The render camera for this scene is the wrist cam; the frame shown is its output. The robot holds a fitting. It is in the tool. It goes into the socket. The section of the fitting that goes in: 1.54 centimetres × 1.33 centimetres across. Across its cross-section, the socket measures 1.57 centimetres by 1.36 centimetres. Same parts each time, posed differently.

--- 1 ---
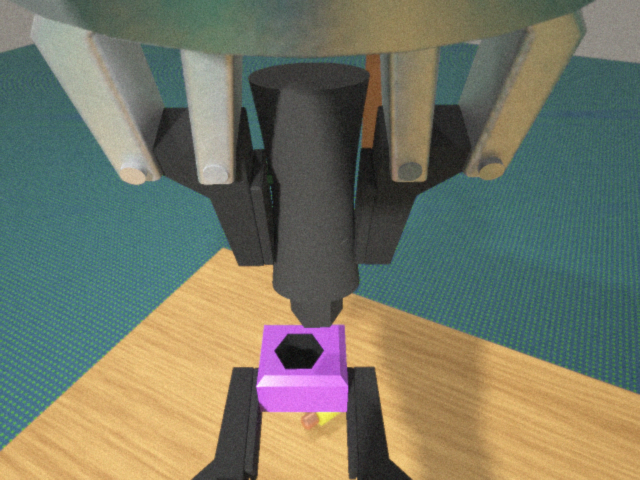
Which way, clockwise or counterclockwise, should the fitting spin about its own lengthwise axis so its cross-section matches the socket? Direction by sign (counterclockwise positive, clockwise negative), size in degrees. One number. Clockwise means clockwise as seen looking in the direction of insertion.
-1
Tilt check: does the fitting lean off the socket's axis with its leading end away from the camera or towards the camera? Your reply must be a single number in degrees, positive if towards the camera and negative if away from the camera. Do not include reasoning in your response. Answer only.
0
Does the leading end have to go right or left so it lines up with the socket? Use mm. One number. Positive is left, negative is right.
5.9
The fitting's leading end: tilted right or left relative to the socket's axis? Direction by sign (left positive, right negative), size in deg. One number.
-1
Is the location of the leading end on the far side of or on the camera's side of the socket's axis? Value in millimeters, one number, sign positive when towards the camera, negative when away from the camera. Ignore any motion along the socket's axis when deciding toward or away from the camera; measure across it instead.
-3.0
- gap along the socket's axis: 14.2 mm

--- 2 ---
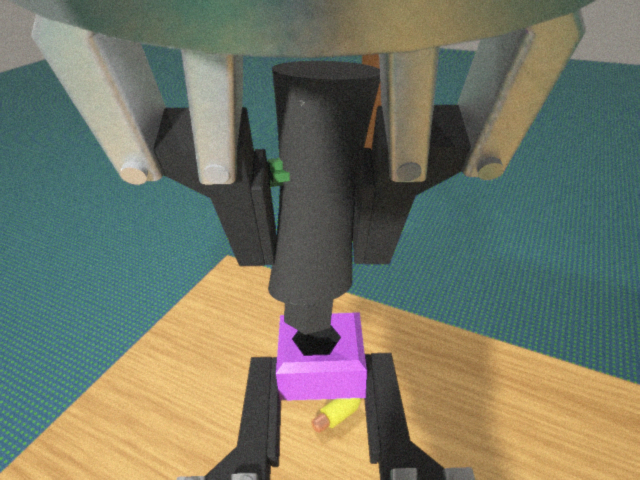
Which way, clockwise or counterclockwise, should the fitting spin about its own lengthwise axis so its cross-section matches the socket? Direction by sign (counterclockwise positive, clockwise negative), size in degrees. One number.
-23
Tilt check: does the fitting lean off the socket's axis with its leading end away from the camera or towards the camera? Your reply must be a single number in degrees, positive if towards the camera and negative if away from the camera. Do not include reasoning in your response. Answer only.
4
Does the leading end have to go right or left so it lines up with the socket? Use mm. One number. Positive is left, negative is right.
-2.0
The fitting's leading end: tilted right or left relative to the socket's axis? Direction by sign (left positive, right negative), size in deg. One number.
6
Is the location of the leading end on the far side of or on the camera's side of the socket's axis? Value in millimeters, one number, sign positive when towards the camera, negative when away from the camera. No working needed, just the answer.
2.7
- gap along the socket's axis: 12.7 mm

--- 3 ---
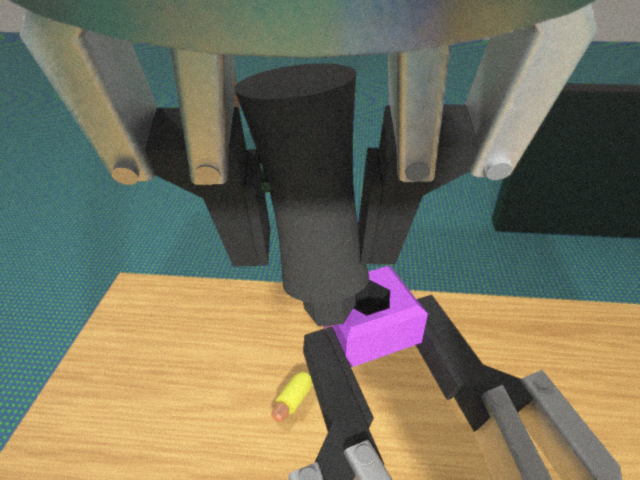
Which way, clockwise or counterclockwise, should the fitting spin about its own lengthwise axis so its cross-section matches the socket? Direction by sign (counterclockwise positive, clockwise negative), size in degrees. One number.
21
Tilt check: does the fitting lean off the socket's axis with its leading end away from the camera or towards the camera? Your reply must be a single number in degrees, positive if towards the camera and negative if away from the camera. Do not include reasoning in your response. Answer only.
-3
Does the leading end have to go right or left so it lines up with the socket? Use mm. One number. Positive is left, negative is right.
-11.2
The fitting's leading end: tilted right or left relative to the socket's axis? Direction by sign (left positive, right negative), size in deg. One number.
-6
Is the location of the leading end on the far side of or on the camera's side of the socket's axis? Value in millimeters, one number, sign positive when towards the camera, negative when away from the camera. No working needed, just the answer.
6.7
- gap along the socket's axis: 1.0 mm

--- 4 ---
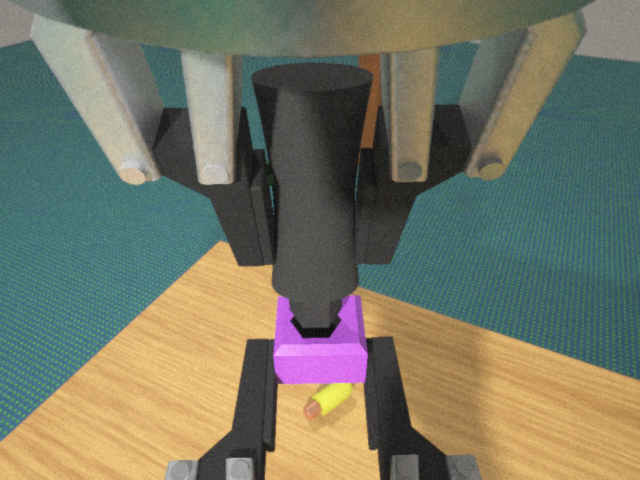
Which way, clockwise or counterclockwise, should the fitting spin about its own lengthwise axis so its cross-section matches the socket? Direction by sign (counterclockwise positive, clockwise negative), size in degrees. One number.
0
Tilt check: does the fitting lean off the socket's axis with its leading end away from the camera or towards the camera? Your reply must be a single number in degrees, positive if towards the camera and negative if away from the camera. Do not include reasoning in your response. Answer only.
0
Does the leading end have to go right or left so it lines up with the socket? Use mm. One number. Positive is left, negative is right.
0.0
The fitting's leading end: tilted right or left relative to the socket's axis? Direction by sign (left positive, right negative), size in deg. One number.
0
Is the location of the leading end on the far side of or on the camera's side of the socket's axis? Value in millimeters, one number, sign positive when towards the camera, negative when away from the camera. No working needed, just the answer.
0.0
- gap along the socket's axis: 4.1 mm

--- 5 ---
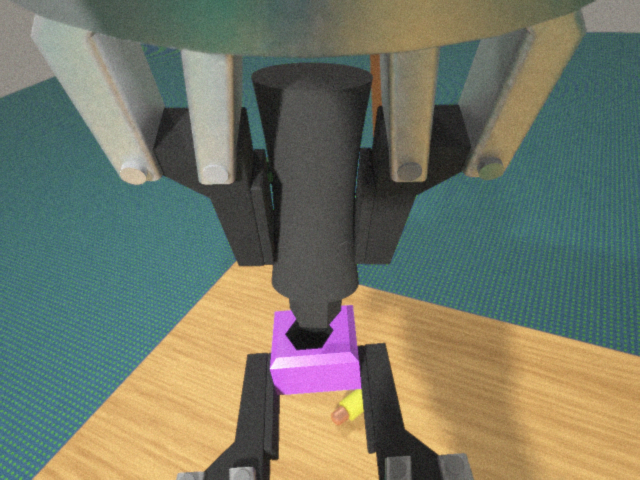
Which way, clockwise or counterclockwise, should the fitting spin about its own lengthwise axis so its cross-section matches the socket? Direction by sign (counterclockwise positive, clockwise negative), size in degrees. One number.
5
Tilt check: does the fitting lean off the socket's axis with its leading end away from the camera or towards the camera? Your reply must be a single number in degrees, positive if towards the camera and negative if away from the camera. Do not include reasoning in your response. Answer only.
-1
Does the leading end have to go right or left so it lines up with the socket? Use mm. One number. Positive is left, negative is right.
3.0
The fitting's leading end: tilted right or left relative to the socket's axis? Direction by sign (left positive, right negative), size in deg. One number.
6
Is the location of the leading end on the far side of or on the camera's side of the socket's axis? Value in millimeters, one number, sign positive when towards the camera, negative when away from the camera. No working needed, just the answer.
2.8
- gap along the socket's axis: 11.9 mm

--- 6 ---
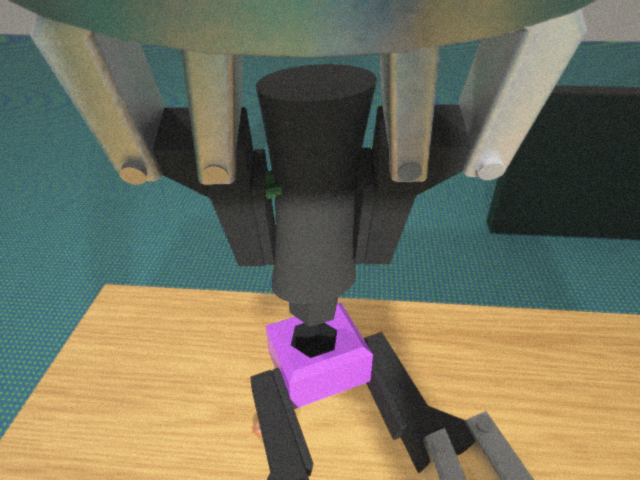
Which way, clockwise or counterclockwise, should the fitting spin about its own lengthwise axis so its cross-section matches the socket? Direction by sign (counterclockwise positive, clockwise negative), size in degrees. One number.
2
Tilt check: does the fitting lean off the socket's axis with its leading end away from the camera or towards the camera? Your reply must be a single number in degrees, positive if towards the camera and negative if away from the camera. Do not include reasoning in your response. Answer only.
-4
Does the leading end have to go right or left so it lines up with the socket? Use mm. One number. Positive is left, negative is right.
0.1
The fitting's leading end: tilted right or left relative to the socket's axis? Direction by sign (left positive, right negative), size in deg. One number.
1
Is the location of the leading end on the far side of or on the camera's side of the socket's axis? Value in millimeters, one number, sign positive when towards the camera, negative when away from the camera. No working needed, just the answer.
-2.7
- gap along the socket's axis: 10.8 mm

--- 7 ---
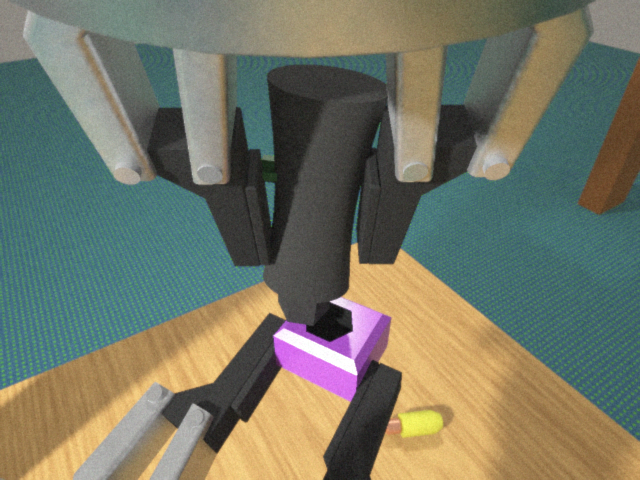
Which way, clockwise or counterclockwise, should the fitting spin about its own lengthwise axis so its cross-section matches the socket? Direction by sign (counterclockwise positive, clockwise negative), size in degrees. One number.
-24
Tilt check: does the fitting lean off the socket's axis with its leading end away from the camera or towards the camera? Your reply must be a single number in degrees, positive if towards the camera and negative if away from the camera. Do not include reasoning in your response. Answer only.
-4
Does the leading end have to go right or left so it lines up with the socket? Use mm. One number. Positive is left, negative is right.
-7.7
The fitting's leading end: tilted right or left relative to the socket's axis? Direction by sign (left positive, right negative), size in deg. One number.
6
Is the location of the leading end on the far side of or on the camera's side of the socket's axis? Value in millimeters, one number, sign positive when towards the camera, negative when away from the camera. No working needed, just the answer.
-4.5
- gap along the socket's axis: 1.2 mm

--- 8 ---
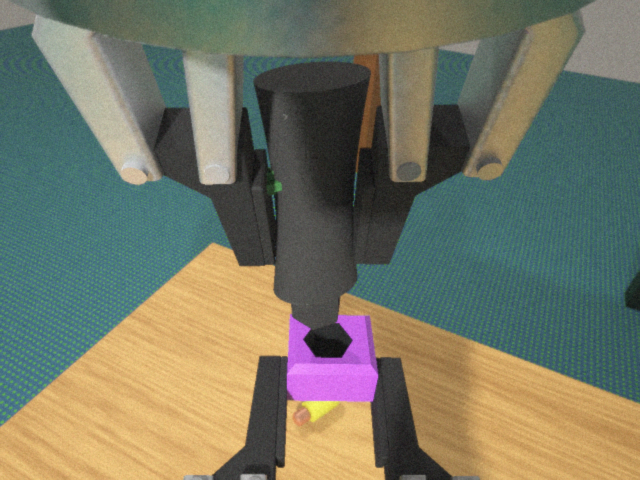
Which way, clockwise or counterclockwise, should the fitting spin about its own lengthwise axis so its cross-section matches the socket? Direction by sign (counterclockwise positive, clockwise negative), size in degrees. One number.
-21
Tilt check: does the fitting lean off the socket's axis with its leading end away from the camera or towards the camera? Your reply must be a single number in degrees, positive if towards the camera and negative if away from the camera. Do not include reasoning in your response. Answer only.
0
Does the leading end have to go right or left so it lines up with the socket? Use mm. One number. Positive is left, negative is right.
-4.2
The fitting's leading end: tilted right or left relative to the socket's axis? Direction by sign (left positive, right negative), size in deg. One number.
-3
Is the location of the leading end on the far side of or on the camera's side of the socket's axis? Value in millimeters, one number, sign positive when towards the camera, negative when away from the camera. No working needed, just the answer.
-0.7
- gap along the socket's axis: 11.9 mm
